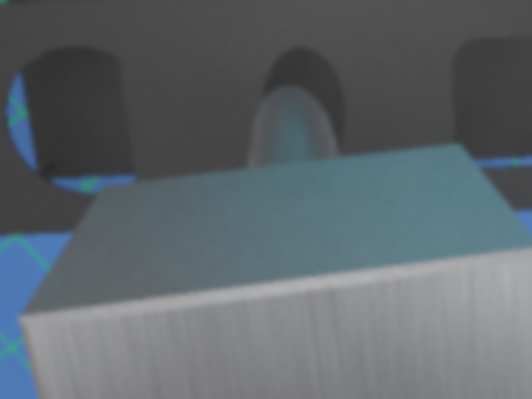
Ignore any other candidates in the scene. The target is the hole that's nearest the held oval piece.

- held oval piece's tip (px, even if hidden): (294, 152)
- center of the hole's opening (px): (303, 112)
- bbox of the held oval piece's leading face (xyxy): [256, 89, 332, 212]
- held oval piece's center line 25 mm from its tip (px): (296, 178)
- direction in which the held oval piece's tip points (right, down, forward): [-0.14, -0.29, 0.95]

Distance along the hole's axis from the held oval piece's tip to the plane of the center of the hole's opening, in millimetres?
Hard to tell from nearly end-on: about 27 to 54 mm. A side view would help.
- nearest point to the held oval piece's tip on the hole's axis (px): (296, 136)
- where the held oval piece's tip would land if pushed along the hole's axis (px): (301, 126)
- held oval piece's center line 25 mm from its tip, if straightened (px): (287, 177)

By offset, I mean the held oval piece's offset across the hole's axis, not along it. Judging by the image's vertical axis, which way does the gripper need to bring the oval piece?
Up

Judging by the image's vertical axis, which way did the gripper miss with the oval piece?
Down

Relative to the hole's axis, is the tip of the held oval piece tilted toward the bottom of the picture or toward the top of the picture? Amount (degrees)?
1° up

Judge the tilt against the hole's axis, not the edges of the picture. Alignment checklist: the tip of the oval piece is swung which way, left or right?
left

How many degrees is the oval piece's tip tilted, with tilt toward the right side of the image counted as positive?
-5°

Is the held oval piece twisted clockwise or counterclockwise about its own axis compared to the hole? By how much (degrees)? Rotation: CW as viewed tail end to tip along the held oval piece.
3° counterclockwise
